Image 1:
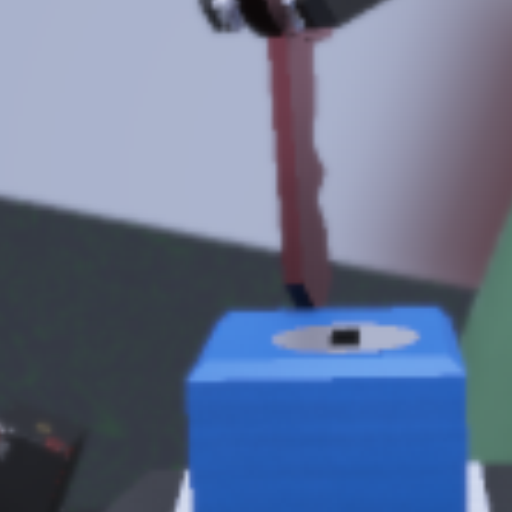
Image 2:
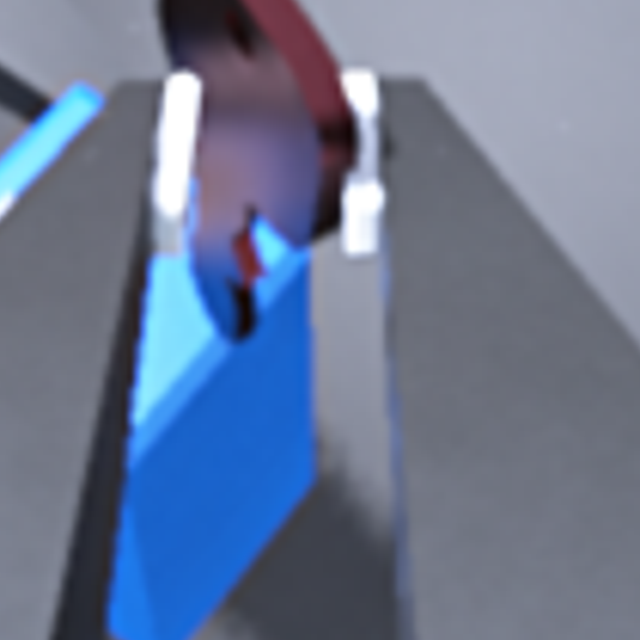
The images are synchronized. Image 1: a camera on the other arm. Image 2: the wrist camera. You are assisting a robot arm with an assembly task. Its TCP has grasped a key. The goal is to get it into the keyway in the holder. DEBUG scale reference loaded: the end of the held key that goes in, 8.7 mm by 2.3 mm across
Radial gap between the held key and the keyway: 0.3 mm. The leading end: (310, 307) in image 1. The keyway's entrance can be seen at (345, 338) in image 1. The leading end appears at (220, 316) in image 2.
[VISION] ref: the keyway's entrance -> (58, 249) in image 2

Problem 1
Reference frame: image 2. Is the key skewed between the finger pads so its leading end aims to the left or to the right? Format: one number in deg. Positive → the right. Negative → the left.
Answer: -6
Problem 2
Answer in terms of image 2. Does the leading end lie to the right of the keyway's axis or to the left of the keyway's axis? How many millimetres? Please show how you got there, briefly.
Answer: Leading end at (220, 316), keyway at (58, 249)
Gap along the axis ≈ 0.3 mm
Pushed straight in, it lands at (220, 317)
Its miss has a component of 150.2 px to the right
Scale that way ≈ 11.22 px/mm
Offset = 150.2 / 11.22 = 13.4 mm
Answer: 13.4 mm right
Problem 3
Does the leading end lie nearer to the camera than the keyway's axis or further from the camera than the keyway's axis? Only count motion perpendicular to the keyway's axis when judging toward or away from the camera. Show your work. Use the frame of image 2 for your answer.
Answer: Image 2: leading end at (220, 316), keyway at (58, 249)
Image 1: leading end at (310, 307), keyway at (345, 338)
Let g be the gap along the axis, d the offset away from image 2's camera, and s the offset to the right in image 2
s ≈ 13.4 mm
In image 2 it looks -9.2 mm out along the axis: 0.47 g + 0.88 d - 0.07 s = -9.2
In image 1 it looks 3.4 mm out along the axis: 0.98 g - 0.14 d + 0.13 s = 3.4
Solving: g = 0.3 mm, d = -9.6 mm
Answer: nearer
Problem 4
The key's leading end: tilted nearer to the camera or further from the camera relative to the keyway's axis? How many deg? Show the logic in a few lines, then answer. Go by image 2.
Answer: Leading end at (220, 316)
30 mm back along its center line: (243, 148)
If it were straight, that would be at (204, 141)
The difference has a component of 12.5 px nearer to the camera
At about 11.45 px/mm, that's 12.5 / 11.45 = 1.1 mm
Its tail end leans asin(1.1 / 30) = 2° that way, so its leading end points further from the camera
Answer: 2° further
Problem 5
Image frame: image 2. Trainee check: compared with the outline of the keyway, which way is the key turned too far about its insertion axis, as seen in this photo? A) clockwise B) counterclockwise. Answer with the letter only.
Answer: A
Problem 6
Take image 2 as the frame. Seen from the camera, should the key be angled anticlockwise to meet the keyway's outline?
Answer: Yes
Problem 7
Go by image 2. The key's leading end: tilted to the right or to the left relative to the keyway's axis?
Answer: left
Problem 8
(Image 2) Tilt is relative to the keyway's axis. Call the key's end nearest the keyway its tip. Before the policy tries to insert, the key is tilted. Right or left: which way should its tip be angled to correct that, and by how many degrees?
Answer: Right, 5 degrees
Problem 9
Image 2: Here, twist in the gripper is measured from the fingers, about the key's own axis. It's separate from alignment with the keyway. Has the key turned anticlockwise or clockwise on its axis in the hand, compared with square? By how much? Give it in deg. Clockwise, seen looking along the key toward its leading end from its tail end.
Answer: 32° anticlockwise
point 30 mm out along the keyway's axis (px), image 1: (339, 33)
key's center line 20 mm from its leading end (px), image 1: (298, 125)
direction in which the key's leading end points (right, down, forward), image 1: [0.07, 1.00, 0.01]
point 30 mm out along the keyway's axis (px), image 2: (20, 70)
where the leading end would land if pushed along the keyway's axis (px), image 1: (310, 310)
